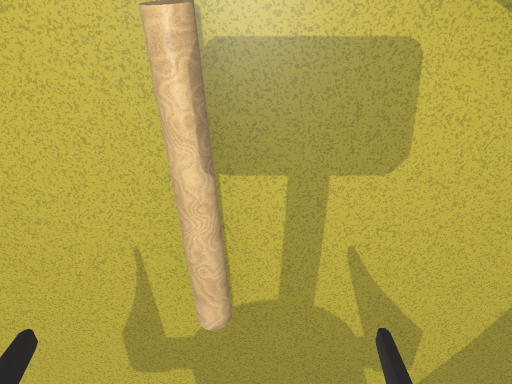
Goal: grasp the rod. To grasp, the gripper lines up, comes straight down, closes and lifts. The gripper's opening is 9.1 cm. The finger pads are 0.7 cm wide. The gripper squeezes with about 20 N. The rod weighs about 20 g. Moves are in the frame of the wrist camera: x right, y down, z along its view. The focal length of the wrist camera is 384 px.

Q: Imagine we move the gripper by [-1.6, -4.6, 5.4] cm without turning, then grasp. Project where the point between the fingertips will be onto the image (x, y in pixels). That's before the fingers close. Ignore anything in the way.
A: [184, 172]

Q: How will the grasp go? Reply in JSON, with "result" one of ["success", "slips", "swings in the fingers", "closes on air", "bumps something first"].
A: {"result": "success"}
